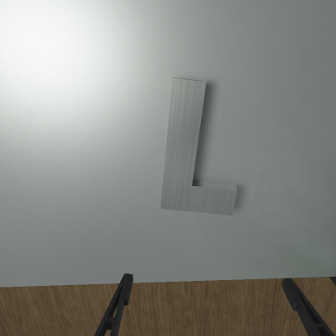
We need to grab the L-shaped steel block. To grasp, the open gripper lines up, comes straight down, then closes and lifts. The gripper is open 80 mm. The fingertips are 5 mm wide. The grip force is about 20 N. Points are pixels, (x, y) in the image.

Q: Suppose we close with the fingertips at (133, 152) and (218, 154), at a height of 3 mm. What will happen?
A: It's held firmly, and lifts cleanly.
